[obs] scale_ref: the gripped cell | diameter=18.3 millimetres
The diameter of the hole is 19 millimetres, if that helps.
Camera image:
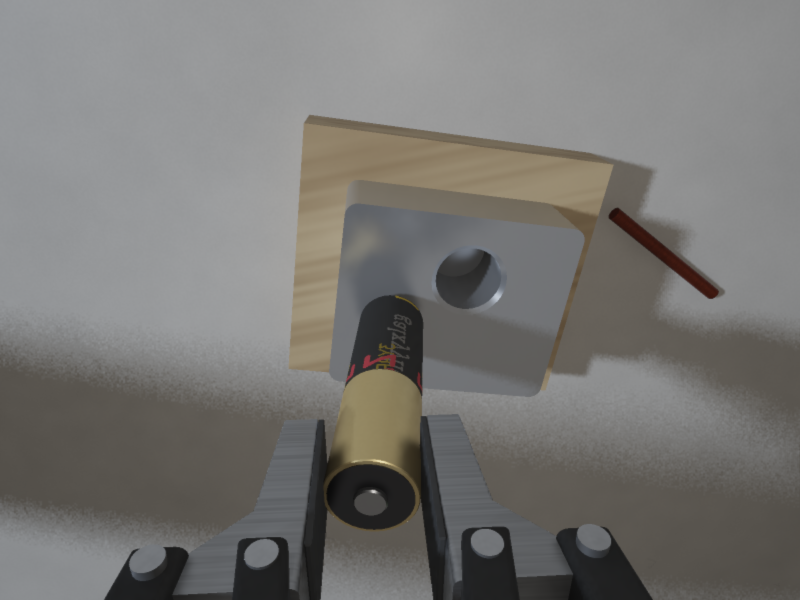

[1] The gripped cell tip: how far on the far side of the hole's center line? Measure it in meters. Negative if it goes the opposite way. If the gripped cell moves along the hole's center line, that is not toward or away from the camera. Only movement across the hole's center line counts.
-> 0.006
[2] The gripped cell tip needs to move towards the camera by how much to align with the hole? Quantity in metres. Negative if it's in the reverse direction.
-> 0.006
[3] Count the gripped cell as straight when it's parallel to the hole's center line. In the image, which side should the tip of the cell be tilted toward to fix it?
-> Left
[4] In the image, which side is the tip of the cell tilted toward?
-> Right
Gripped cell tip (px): [391, 322]
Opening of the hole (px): [469, 281]
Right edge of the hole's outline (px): [501, 272]
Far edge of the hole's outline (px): [475, 309]
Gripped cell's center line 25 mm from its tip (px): [385, 372]
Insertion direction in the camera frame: [-0.06, -0.43, 0.90]
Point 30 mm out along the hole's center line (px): [491, 332]
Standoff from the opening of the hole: 0.002 m
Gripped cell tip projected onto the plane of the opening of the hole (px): [391, 319]
